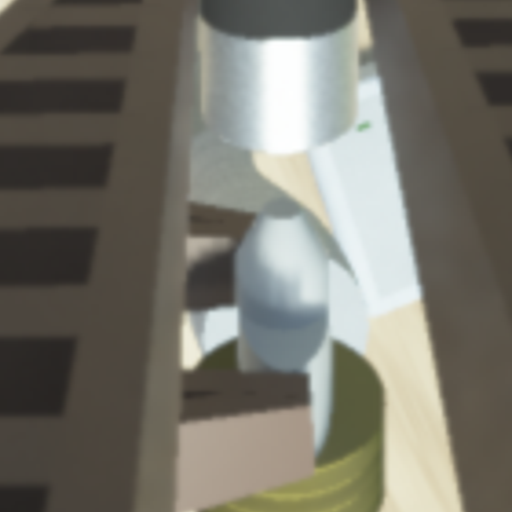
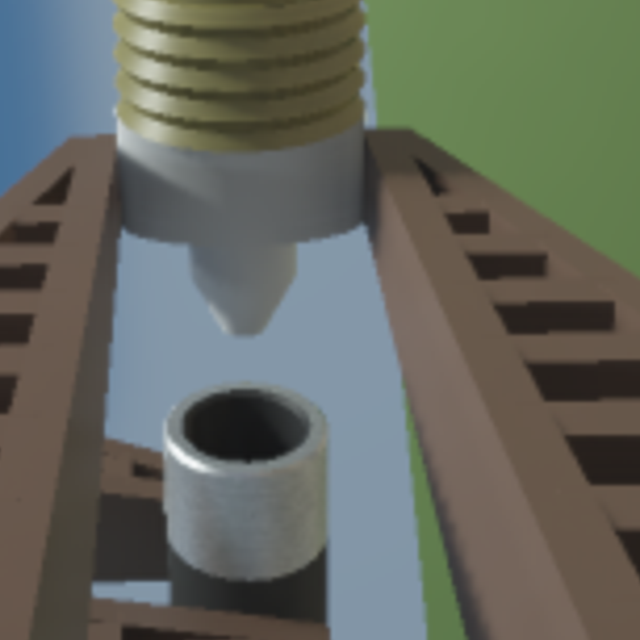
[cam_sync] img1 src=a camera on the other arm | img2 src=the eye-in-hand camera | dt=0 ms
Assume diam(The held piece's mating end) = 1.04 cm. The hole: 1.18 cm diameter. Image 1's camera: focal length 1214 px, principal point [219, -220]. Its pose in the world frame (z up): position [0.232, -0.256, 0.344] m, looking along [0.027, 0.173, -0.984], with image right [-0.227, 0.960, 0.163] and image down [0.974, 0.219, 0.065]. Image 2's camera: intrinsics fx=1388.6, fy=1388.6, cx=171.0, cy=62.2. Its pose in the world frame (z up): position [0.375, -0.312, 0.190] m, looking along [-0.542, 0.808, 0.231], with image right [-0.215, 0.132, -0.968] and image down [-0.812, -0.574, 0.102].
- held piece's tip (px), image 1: [281, 208]
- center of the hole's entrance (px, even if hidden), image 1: [279, 115]
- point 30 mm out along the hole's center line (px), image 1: [283, 360]
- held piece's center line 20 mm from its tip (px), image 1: [284, 369]
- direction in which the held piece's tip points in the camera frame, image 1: [-0.02, -0.98, -0.21]
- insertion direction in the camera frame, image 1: [-0.02, -0.98, -0.21]
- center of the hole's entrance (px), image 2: [245, 424]
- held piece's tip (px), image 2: [243, 326]
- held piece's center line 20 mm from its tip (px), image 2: [240, 136]
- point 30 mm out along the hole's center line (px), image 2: [241, 148]
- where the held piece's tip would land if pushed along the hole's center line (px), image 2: [245, 423]
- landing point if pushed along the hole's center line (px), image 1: [280, 115]
